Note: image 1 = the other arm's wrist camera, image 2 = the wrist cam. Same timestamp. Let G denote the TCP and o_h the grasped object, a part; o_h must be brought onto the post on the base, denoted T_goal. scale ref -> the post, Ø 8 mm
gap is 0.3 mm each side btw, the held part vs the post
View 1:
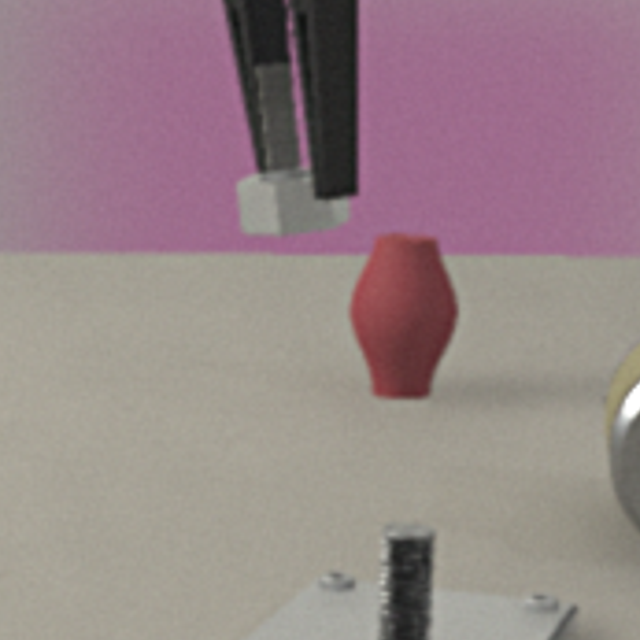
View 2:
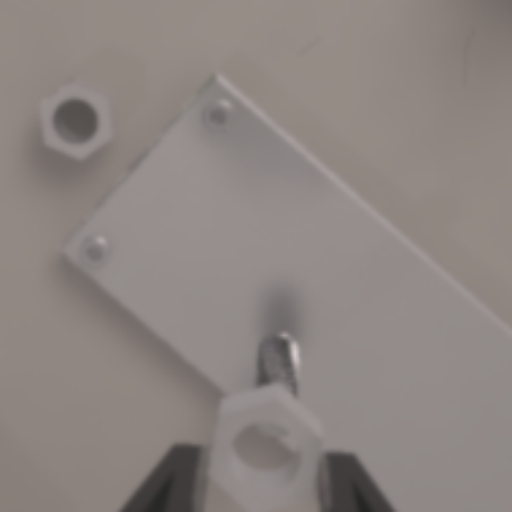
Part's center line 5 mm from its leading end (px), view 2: [264, 451]
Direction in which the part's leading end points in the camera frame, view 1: [0.09, 0.96, 0.28]
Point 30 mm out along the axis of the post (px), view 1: [416, 317]
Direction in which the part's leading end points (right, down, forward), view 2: [0.10, -0.05, 0.99]
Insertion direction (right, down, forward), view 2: [0.12, -0.18, 0.98]
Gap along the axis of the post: 42.8 mm
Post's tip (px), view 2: [274, 416]
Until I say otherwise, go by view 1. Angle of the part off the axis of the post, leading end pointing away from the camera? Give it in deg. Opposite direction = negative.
2
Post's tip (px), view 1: [408, 528]
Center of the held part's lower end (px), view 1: [296, 226]
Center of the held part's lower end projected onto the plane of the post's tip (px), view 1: [288, 539]
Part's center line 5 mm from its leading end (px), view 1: [292, 189]
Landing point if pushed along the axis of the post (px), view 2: [274, 311]
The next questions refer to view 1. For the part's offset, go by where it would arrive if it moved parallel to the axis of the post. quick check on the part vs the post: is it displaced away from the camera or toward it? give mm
toward the camera, 8.1 mm
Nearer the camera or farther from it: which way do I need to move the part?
Farther from it.
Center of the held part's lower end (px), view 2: [265, 437]
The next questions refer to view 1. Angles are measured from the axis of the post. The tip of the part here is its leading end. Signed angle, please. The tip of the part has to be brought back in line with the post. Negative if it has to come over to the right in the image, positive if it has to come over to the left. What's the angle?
8°
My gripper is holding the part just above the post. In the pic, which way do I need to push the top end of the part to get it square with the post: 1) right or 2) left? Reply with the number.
1
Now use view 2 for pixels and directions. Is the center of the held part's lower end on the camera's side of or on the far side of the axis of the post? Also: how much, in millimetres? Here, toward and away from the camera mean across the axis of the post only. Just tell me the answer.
18.4 mm to the camera's side
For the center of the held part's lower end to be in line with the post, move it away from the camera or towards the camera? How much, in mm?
18.4 mm away
